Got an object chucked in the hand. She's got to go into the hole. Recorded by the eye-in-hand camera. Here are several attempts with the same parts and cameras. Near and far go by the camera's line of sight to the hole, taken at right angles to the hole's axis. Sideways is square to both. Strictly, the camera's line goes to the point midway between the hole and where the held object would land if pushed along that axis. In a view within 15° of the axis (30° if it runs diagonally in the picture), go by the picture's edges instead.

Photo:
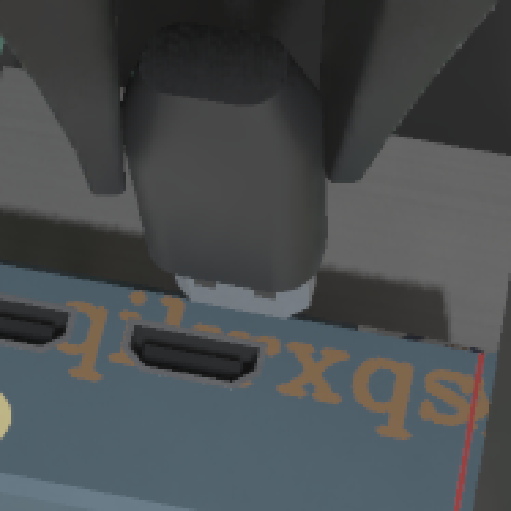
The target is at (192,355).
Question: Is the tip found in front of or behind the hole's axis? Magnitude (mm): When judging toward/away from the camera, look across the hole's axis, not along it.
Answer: 0 mm

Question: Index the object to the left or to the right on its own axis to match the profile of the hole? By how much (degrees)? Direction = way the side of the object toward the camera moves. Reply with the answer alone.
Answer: 3.5 deg right
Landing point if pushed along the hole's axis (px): (238,360)
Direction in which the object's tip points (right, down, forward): [0.10, 0.32, 0.94]

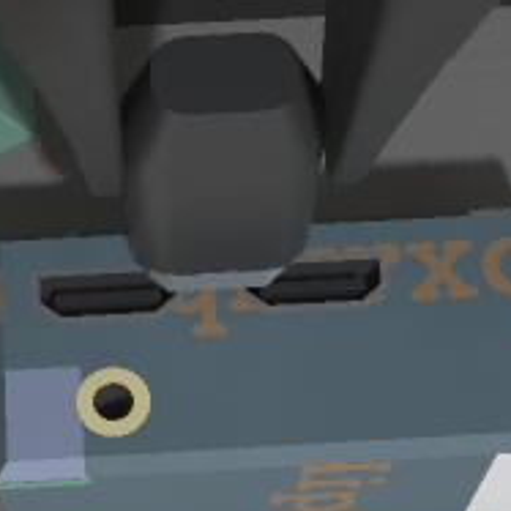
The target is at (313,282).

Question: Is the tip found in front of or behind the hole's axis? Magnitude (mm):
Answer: 2 mm in front

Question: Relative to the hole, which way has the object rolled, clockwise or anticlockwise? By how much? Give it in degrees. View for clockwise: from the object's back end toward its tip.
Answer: 0.0 deg
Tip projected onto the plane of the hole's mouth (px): (215,289)
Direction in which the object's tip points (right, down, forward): [0.00, 0.22, 0.98]

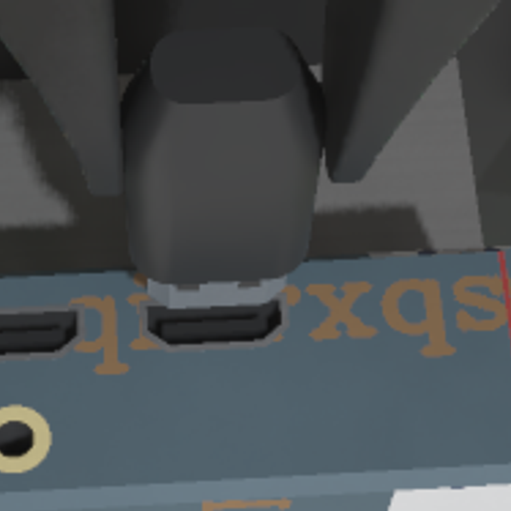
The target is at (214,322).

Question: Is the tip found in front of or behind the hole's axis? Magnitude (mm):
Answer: 0 mm

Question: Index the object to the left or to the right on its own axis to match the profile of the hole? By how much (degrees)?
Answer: 0.0 deg
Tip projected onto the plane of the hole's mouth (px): (214,322)
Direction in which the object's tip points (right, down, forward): [0.00, 0.30, 0.95]

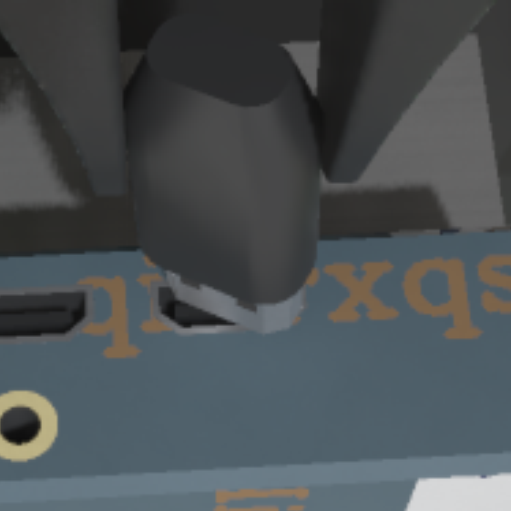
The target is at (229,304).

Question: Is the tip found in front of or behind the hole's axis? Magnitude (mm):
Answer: 0 mm

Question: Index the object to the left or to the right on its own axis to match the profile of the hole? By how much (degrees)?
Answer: 30.6 deg right
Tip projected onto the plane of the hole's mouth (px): (229,304)
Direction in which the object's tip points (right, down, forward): [0.05, 0.36, 0.93]

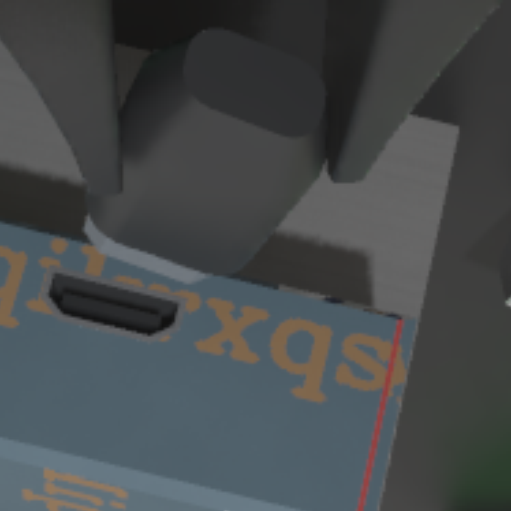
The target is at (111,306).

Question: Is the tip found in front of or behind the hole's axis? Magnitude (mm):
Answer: 0 mm

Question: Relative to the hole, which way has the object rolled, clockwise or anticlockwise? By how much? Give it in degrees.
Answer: 0.7 deg anticlockwise
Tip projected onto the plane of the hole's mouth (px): (144,311)
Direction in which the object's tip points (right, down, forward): [-0.28, 0.14, 0.95]

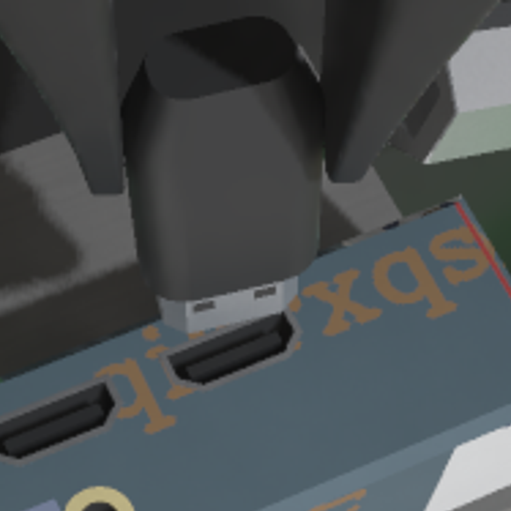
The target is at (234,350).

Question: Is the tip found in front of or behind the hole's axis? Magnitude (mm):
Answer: 2 mm in front

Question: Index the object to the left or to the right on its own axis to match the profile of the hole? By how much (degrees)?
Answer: 11.6 deg right
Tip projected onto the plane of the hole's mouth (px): (222,365)
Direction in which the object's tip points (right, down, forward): [0.05, 0.38, 0.92]

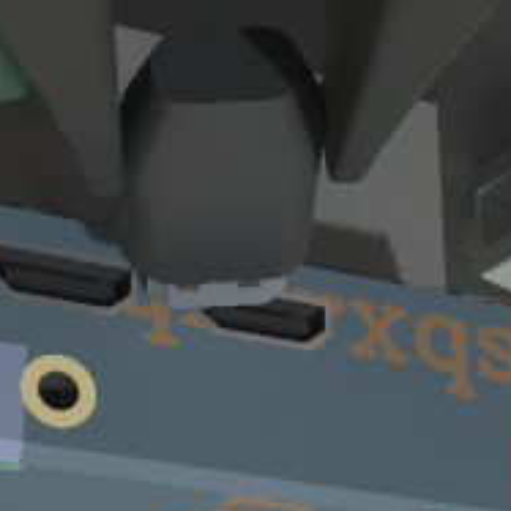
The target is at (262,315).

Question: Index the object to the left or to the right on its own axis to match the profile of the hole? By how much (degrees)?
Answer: 3.7 deg left
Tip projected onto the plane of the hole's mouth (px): (207,299)
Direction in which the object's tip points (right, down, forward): [0.00, 0.30, 0.95]

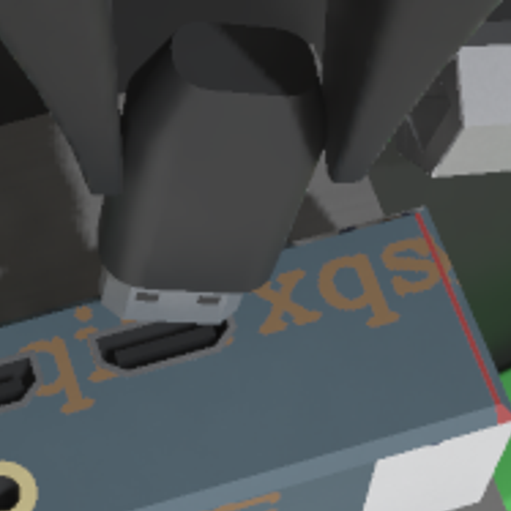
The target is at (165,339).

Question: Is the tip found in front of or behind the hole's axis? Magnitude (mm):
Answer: 2 mm in front

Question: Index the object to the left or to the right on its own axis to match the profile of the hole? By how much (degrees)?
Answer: 13.3 deg right
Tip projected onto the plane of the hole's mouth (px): (170,355)
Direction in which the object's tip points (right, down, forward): [-0.19, 0.38, 0.91]
